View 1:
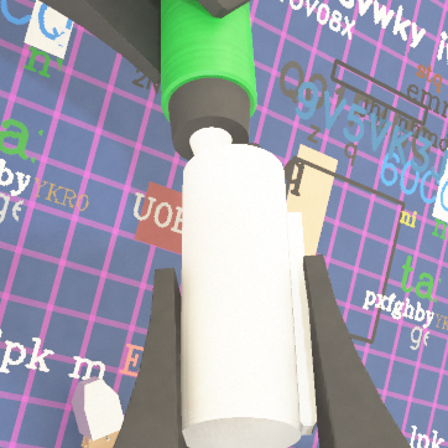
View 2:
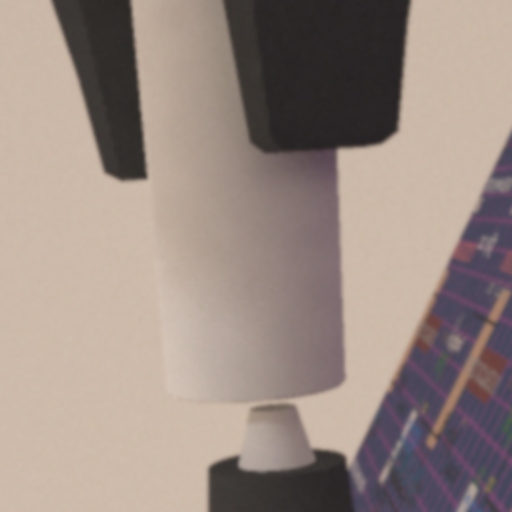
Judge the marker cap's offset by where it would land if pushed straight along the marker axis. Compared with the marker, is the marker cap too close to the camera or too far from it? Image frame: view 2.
Too far

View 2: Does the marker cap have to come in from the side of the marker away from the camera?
Yes

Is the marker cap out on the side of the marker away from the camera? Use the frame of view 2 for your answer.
Yes

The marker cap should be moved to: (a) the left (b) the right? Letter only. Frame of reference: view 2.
b

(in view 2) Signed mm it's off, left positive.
1.5 mm
